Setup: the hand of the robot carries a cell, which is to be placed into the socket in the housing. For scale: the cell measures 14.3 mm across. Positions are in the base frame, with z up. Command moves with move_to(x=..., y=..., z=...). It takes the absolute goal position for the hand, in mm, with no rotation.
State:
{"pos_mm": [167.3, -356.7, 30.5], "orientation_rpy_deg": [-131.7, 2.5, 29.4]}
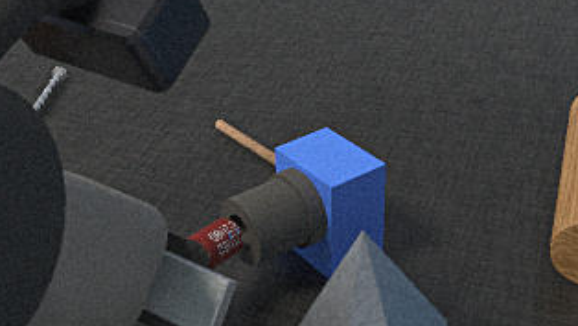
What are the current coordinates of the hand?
[167.3, -356.7, 30.5]

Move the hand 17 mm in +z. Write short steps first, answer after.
Now at [167.3, -356.7, 30.5]
Move by [0.0, 0.0, 17.0]
x: 167.3 + 0.0 = 167.3
y: -356.7 + 0.0 = -356.7
z: 30.5 + 17.0 = 47.5
Answer: move_to(x=167.3, y=-356.7, z=47.5)
